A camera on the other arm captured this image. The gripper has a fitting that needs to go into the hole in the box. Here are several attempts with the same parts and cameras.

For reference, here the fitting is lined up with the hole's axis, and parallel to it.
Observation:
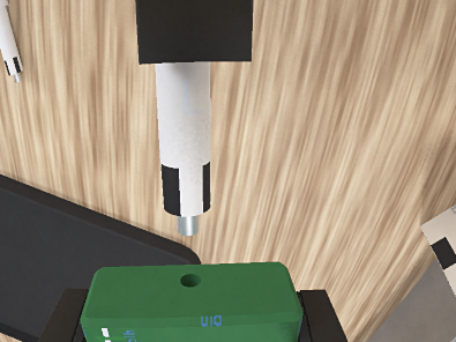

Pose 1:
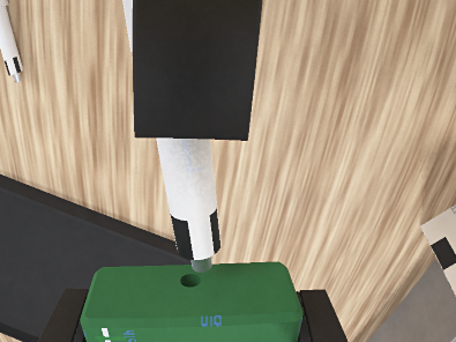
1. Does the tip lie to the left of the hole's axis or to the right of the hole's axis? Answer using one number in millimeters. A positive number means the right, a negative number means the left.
+2.2
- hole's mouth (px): (190,280)
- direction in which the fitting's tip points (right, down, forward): [0.10, 0.80, 0.60]
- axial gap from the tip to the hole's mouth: 2.9 mm

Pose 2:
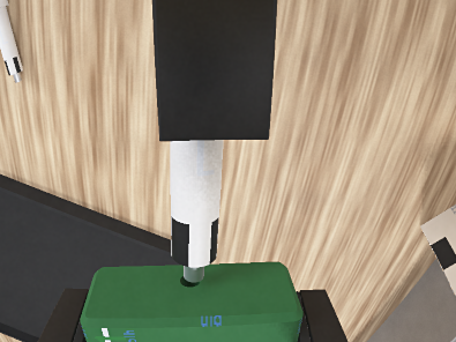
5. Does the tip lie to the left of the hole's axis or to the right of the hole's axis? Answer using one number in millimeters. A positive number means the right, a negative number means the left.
+0.6
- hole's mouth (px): (190,280)
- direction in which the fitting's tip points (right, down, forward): [-0.04, 0.85, 0.53]
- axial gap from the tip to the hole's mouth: 2.3 mm

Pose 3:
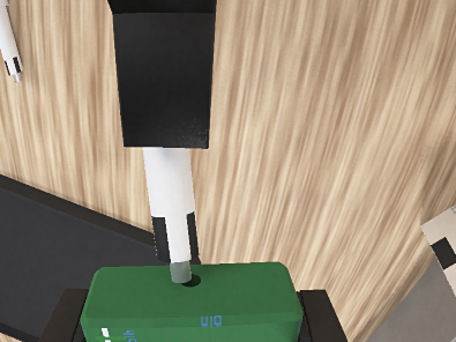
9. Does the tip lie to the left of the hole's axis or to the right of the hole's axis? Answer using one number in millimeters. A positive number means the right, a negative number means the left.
-1.6
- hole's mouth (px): (190,280)
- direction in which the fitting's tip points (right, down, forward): [0.09, 0.95, 0.29]
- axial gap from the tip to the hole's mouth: 0.6 mm

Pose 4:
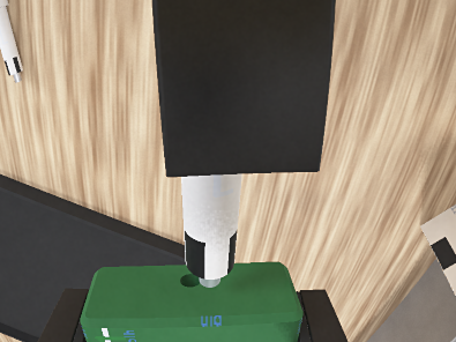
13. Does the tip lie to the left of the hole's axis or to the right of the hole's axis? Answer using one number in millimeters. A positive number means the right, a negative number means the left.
+3.3
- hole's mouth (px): (190,280)
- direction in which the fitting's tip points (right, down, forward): [-0.01, 0.71, 0.71]
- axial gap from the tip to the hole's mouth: 4.1 mm

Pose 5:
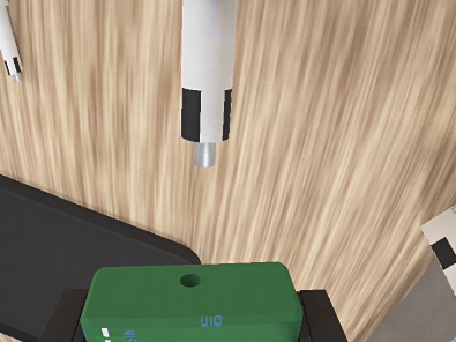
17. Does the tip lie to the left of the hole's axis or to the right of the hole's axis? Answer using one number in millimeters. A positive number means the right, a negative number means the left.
+2.9
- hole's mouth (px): (190,280)
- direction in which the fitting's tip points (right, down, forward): [-0.04, 0.84, 0.54]
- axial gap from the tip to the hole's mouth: 21.1 mm

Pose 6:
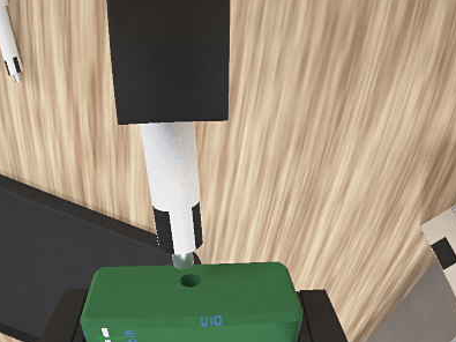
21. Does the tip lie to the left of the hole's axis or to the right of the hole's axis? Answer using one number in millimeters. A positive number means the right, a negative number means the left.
-1.1
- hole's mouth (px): (190,280)
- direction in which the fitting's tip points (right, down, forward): [0.06, 0.83, 0.55]
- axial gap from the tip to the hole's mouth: 4.2 mm
